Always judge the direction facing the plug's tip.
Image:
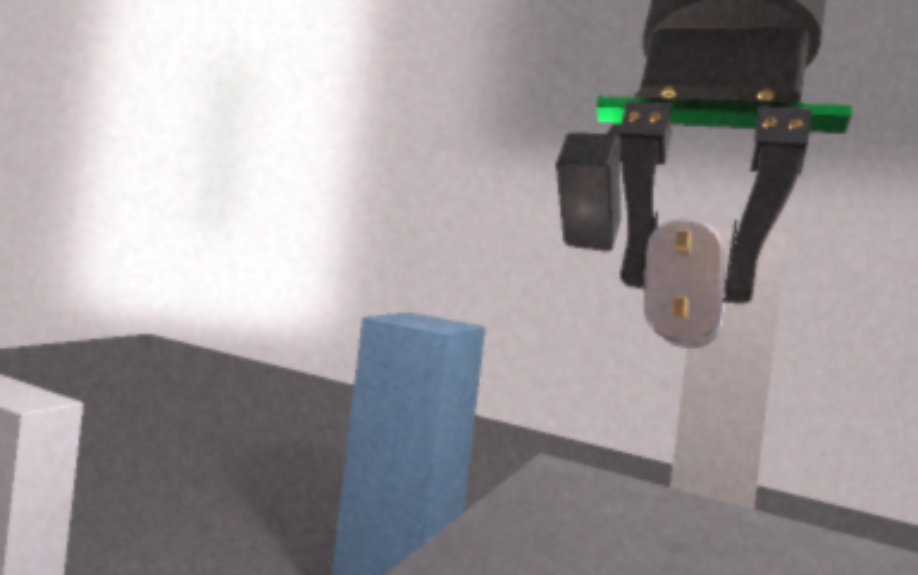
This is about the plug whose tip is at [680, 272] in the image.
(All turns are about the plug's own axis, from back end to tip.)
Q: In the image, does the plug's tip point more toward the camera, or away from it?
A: toward
